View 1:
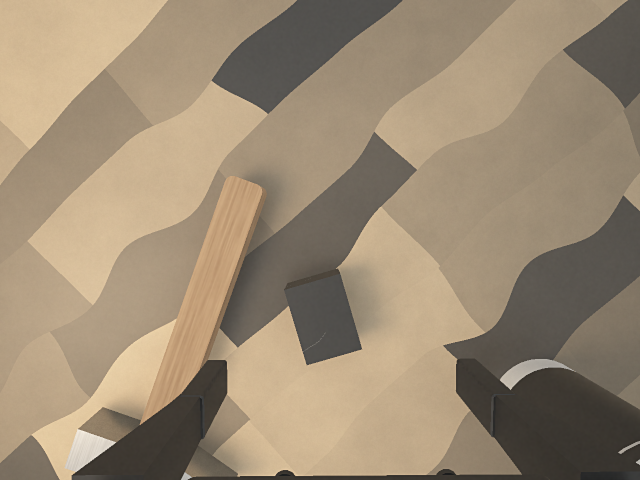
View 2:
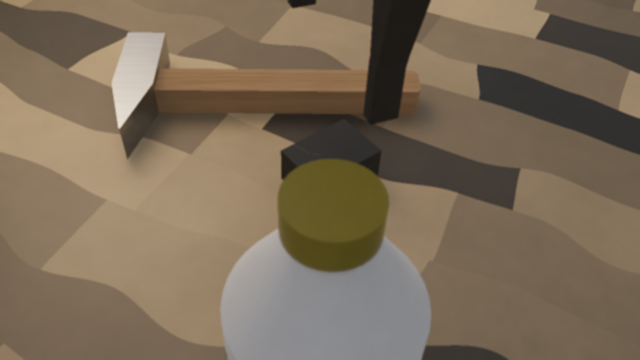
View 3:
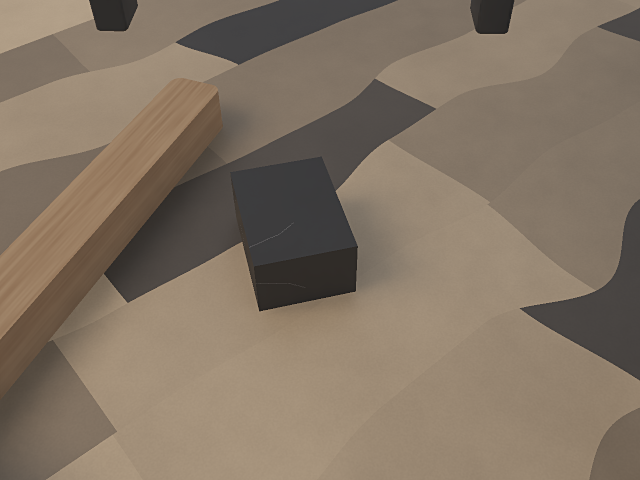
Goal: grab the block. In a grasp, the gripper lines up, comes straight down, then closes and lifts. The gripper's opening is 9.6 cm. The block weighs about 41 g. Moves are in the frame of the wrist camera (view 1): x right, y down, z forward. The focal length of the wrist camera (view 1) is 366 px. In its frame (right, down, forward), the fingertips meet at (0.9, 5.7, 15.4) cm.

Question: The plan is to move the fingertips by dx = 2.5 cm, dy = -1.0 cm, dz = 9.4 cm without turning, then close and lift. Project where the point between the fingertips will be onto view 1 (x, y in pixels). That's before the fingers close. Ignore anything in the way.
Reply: (371, 310)

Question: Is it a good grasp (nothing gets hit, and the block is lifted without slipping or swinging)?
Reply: No

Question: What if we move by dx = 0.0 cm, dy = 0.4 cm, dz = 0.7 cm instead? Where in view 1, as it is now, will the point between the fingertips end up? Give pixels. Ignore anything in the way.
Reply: (340, 378)

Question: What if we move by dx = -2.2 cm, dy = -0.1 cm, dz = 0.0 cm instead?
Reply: (289, 373)
